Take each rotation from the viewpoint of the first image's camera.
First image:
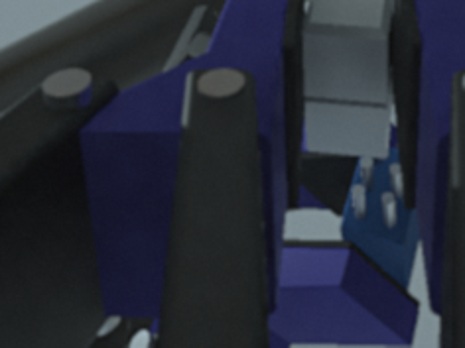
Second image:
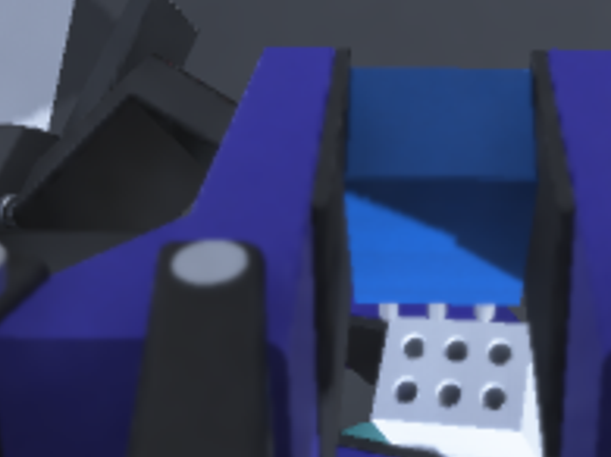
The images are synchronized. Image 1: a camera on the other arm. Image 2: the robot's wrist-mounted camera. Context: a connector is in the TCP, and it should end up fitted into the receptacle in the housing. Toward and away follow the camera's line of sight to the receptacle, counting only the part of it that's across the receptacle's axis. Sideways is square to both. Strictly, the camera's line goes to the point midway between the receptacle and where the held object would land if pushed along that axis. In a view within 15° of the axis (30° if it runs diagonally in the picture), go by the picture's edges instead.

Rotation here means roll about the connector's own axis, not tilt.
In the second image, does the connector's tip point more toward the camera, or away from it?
away

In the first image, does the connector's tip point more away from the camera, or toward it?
toward
